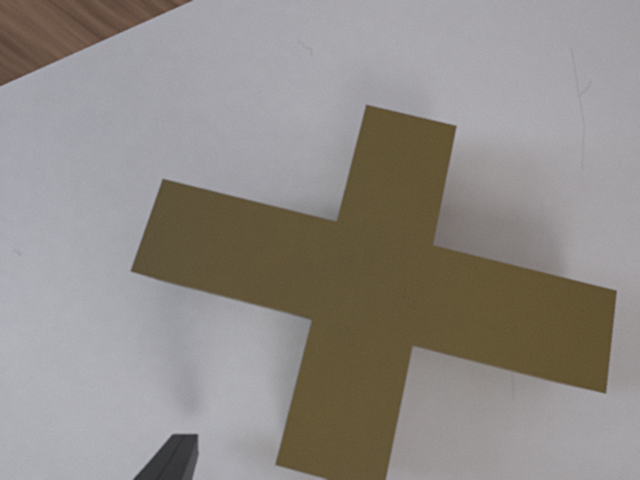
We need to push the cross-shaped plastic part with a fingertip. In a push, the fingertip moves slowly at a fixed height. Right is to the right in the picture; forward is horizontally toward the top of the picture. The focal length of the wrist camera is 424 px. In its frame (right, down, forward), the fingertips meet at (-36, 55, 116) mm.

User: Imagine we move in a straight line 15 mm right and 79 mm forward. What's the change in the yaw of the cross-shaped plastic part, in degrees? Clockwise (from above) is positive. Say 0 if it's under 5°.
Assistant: 33
